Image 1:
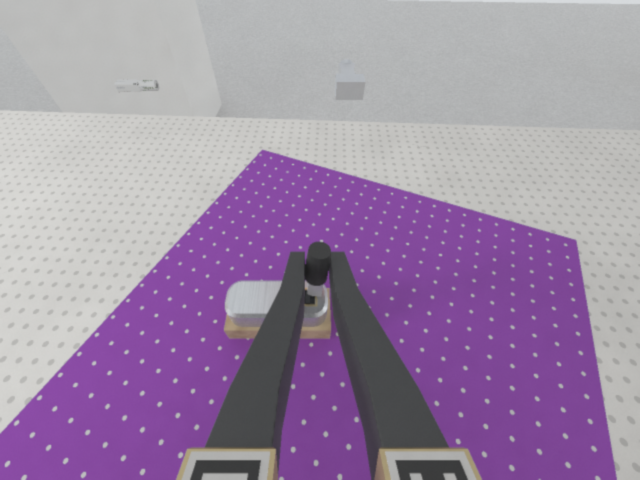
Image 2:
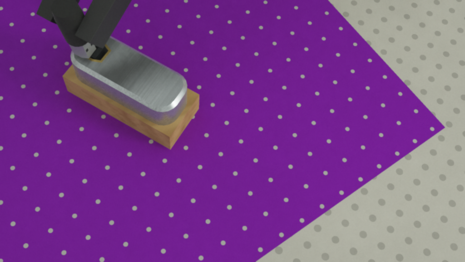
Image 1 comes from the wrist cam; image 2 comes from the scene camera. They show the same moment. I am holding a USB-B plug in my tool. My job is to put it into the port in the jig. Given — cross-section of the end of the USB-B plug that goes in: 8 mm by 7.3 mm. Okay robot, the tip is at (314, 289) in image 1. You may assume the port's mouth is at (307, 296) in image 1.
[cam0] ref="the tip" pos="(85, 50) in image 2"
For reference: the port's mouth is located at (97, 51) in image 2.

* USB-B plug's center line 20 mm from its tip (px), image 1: (317, 267)
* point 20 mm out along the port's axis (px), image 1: (307, 278)
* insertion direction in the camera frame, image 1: [0.00, 0.62, 0.78]
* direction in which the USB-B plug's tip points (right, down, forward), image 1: [-0.06, 0.69, 0.72]
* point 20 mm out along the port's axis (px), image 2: (90, 25)
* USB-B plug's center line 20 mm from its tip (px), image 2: (73, 25)
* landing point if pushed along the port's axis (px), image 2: (86, 52)
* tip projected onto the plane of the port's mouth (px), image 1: (314, 291)
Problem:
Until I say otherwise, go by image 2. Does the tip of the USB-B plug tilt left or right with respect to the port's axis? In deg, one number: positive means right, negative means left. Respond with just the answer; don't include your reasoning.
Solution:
+6.3
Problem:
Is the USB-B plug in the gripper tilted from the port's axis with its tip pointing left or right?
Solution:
right
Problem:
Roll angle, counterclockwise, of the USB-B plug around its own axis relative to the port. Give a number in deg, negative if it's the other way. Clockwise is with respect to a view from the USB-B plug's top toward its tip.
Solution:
0.0
